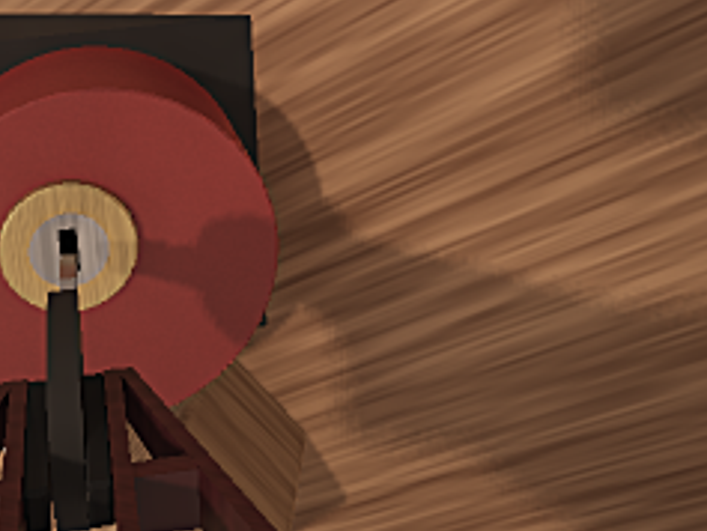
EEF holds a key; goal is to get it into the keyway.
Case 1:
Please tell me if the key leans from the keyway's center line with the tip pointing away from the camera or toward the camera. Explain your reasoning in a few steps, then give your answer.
If it were straight, the key would be seen about 31° from end-on
It's seen about 27° from end-on
Its back end leans 31 - 27 = 4° toward the camera, so its tip points away from the camera
Answer: Away

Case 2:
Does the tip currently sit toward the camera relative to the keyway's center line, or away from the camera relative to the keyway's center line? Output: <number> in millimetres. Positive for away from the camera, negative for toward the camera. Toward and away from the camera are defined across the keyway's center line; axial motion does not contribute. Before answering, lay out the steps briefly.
Tip at (68, 261), keyway at (69, 250)
Gap along the axis ≈ 7.5 mm
Pushed straight in, it lands at (68, 236)
Its miss has a component of 14.3 px toward the camera
Scale that way ≈ 5.7 px/mm
Offset = 14.3 / 5.7 = 2.5 mm
Answer: -2.5

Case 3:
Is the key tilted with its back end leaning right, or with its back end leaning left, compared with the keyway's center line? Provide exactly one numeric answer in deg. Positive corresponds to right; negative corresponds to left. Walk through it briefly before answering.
Tip at (68, 261)
30 mm back along its center line: (68, 389)
If it were straight, that would be at (72, 402)
The difference has a component of 4.0 px left
At about 8.81 px/mm, that's 4.0 / 8.81 = 0.5 mm
Its back end leans asin(0.5 / 30) = 1° that way, so its tip points right
Answer: -1
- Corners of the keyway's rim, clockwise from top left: (57, 230), (76, 227), (80, 270), (62, 272)
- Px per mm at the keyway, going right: 6.2
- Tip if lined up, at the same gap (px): (69, 276)
